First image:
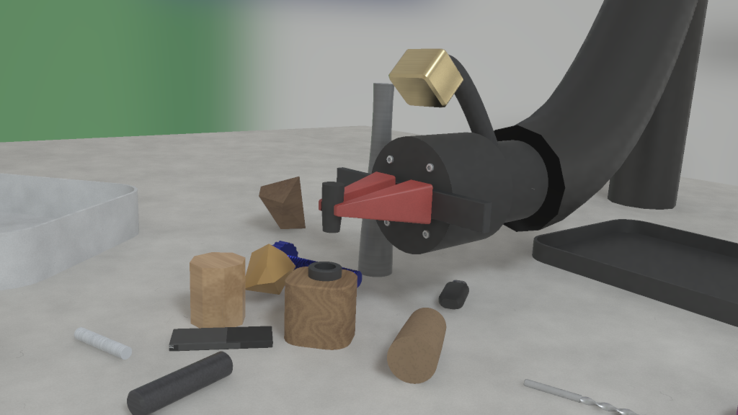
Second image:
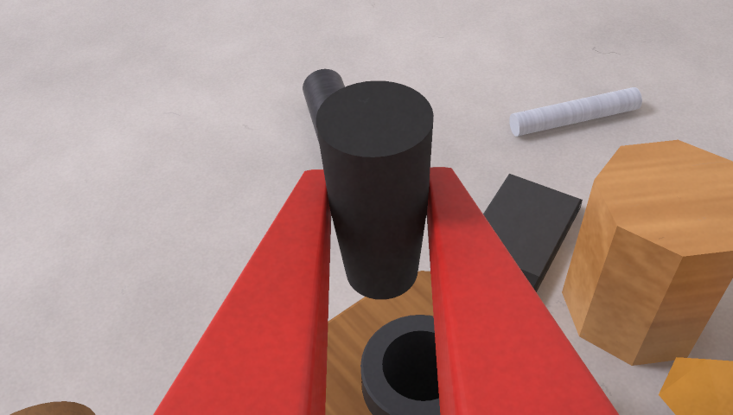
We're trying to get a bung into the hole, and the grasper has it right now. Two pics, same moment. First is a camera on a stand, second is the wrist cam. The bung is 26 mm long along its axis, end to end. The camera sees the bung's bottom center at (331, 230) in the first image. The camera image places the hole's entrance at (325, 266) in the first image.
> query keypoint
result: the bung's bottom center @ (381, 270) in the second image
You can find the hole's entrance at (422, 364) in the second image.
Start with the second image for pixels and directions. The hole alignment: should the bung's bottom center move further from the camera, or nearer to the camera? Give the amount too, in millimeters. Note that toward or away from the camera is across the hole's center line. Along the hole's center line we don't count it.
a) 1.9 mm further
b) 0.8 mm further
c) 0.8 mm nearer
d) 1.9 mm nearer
c

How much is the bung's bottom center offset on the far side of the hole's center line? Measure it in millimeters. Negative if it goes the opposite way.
+0.8

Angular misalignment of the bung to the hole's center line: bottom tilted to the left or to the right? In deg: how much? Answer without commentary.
1° right
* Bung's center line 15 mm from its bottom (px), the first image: (332, 204)
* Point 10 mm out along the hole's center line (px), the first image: (325, 249)
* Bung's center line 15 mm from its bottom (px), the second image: (378, 191)
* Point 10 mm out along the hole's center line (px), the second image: (423, 328)
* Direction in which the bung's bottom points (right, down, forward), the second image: [0.05, 0.68, 0.73]
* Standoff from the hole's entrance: 22.3 mm
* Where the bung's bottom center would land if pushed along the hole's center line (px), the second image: (384, 358)
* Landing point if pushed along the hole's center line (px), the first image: (329, 269)

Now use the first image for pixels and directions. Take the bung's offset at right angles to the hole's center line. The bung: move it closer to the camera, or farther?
Farther

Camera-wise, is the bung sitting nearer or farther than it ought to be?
nearer
